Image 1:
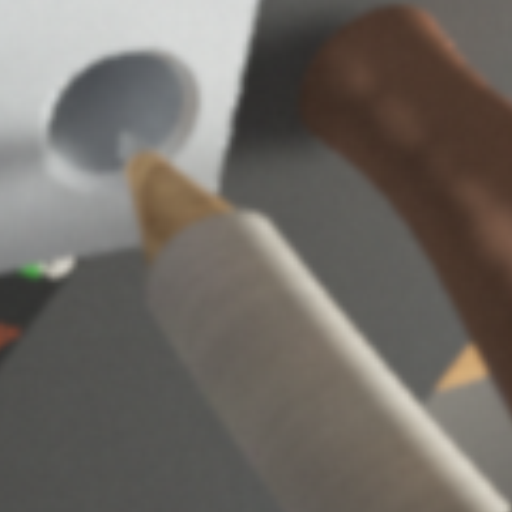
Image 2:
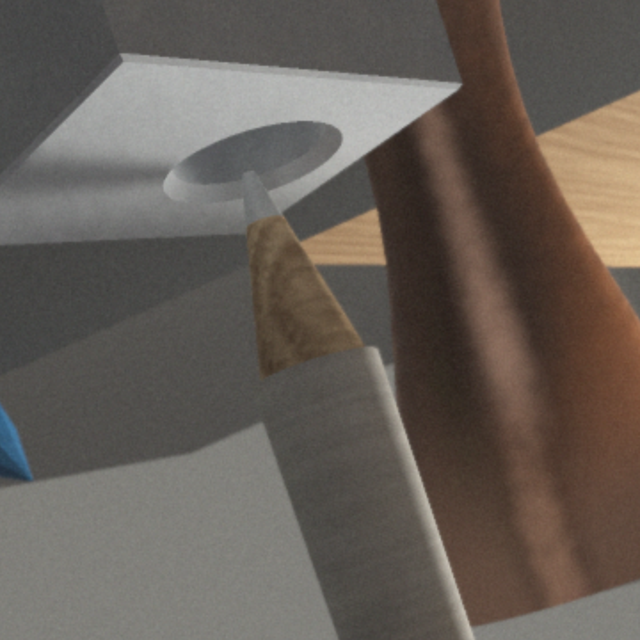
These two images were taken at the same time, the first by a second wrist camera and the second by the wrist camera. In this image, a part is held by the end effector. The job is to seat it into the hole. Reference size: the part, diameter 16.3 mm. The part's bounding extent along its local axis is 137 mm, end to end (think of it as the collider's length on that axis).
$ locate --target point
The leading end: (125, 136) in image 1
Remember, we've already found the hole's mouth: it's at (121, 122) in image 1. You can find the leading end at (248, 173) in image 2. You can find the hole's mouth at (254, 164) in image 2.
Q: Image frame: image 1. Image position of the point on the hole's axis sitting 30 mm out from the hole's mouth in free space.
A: (231, 287)
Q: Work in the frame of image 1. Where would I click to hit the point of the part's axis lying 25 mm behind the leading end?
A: (212, 270)
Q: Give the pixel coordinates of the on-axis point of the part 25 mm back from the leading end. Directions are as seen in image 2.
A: (316, 373)
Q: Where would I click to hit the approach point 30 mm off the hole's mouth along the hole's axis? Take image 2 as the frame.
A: (336, 406)
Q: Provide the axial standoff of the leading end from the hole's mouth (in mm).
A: 0.2 mm
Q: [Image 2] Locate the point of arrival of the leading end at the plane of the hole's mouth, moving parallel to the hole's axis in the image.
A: (247, 172)
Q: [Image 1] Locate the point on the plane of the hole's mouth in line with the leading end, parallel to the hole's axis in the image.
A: (124, 136)
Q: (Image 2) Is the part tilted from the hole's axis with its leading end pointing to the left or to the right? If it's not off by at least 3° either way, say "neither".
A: neither
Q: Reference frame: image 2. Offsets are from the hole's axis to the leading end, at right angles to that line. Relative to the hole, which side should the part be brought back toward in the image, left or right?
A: Right
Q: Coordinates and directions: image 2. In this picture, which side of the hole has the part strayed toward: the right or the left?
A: It has strayed toward the left.
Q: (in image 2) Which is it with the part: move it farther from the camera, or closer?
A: Move it closer to the camera, 2.0 mm.
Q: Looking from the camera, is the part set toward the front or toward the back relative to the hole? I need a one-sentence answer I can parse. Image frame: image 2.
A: It is set toward the back.
